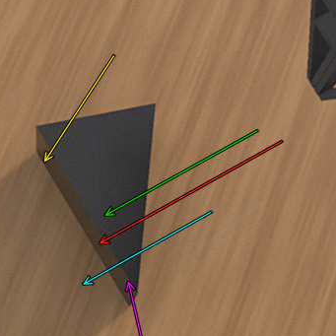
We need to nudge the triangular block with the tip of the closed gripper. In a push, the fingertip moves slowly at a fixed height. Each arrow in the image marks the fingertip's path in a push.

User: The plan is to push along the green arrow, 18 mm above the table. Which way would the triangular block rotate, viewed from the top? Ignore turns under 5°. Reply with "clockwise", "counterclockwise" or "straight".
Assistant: clockwise
